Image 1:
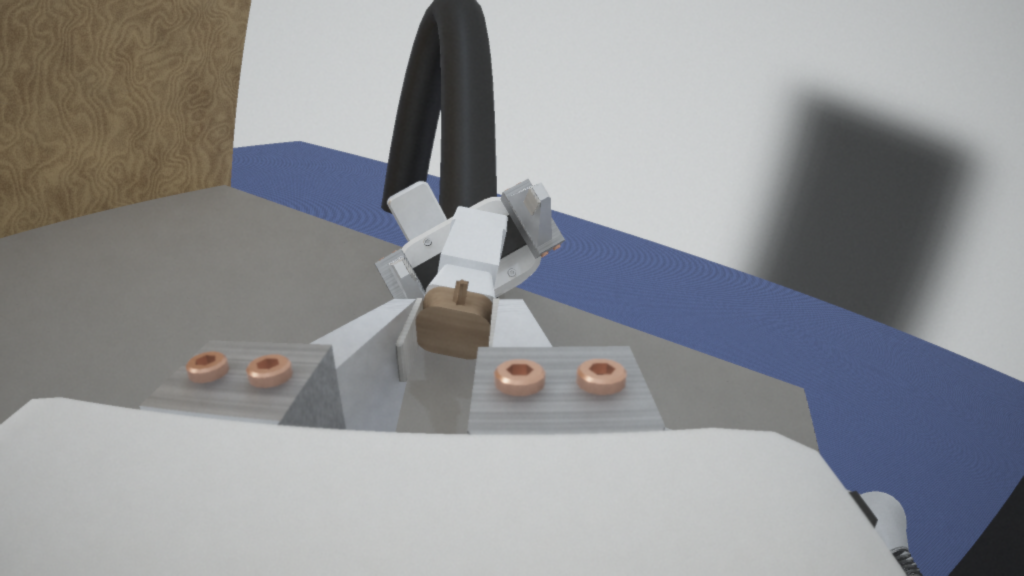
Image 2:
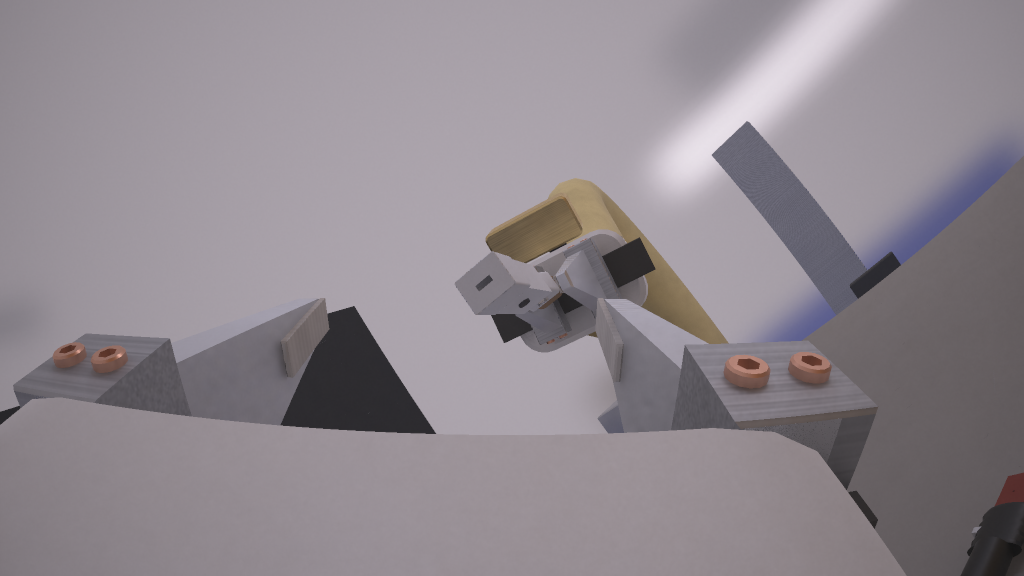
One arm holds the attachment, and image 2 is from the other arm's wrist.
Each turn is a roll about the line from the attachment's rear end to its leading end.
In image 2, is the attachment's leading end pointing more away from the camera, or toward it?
toward

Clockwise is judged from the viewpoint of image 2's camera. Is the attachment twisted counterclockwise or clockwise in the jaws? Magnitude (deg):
12° counterclockwise

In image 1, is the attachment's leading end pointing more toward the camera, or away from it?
away
